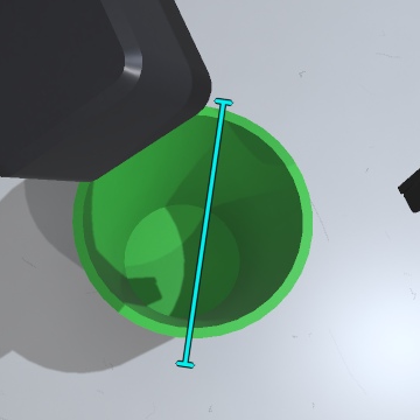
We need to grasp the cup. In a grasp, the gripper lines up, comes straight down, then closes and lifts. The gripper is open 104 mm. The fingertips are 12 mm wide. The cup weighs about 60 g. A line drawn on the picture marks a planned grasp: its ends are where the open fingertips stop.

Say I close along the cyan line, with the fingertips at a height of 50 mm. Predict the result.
It's held firmly, and lifts cleanly.
